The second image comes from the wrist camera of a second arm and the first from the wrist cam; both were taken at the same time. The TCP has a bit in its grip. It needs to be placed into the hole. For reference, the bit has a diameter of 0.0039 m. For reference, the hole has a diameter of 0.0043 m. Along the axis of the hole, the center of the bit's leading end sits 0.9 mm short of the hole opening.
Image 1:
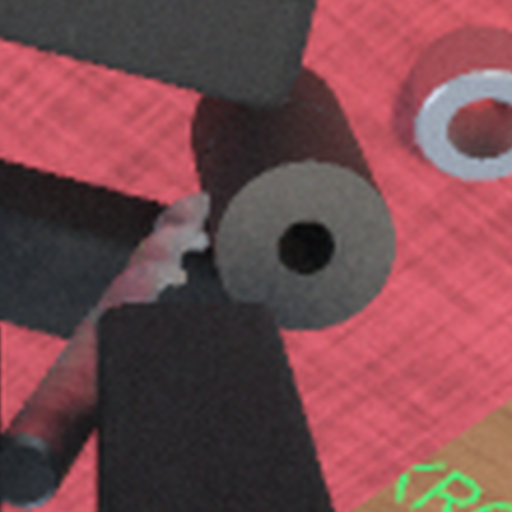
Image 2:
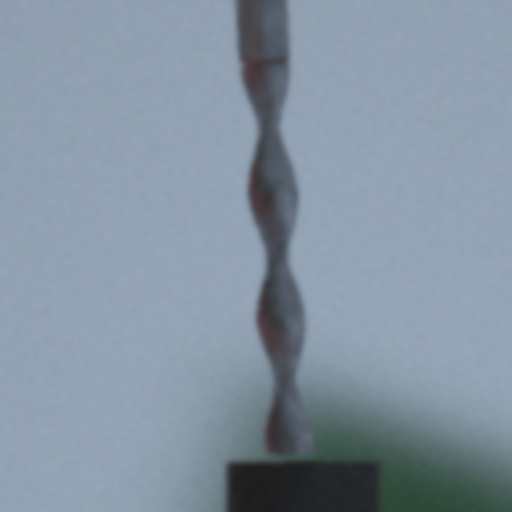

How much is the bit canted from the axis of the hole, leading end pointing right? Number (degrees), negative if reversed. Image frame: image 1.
11

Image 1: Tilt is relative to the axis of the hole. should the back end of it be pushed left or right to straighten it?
right

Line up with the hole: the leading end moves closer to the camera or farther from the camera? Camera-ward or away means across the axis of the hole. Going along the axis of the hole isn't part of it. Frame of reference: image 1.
Farther

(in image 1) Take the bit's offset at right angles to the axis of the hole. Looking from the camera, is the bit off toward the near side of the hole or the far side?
Near side

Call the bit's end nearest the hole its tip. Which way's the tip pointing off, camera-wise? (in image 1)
Away from the camera.
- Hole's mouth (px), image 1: [306, 247]
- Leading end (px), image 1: [193, 215]
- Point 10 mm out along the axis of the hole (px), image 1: [323, 298]
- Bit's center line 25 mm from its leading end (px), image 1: [131, 308]
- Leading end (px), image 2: [289, 452]
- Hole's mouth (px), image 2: [303, 461]
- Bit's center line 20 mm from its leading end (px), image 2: [273, 201]
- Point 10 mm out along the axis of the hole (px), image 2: [303, 347]
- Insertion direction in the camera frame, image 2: [0.00, 1.00, 0.01]
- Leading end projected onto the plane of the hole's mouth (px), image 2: [289, 462]
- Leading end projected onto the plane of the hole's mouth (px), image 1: [192, 211]

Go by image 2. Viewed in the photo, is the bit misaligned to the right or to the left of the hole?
Left

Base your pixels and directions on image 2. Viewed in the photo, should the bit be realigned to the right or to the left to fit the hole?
Right
